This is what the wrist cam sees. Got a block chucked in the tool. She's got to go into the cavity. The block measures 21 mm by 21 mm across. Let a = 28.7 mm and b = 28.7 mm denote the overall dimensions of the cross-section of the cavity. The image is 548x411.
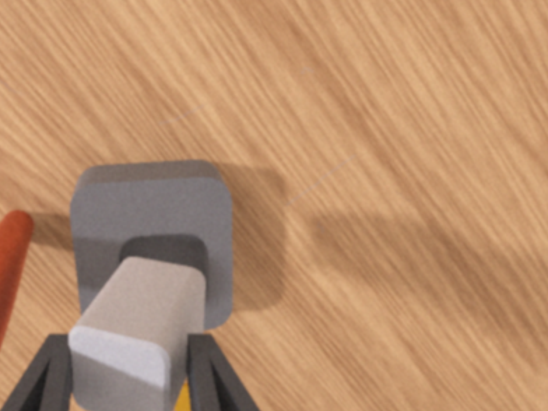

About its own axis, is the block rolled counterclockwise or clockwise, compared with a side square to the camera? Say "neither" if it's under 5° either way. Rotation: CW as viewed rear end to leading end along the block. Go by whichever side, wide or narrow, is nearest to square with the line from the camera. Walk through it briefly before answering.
Across its leading end, its midline runs from (126, 290) to (201, 305)
Square to the camera, that would run from (129, 277) to (197, 318)
So it's rolled about 23° counterclockwise
Answer: counterclockwise

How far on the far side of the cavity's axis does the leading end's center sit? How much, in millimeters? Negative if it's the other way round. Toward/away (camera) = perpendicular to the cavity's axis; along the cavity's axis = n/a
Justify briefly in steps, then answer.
Leading end at (163, 297), cavity at (164, 276)
Gap along the axis ≈ 37.2 mm
Pushed straight in, it lands at (156, 233)
Its miss has a component of 43.9 px toward the camera
Scale that way ≈ 2.83 px/mm
Offset = 43.9 / 2.83 = 15.5 mm
Answer: -15.5

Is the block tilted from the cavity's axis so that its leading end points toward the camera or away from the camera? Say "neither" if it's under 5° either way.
neither

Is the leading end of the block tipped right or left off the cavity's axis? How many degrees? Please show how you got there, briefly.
Leading end at (163, 297)
30 mm back along its center line: (117, 380)
If it were straight, that would be at (171, 382)
The difference has a component of 54.2 px left
At about 5.17 px/mm, that's 54.2 / 5.17 = 10.5 mm
Its rear end leans asin(10.5 / 30) = 20° that way, so its leading end points right
Answer: 20° right

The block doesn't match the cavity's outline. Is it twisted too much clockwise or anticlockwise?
clockwise

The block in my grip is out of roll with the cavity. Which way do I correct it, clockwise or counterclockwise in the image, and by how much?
Counterclockwise, by 4°.

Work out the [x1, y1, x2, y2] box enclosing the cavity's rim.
[117, 233, 210, 317]

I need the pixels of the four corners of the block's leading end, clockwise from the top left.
(126, 256), (203, 270), (199, 338), (127, 322)

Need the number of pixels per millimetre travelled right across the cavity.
3.1

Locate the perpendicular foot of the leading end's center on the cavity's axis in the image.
(172, 350)
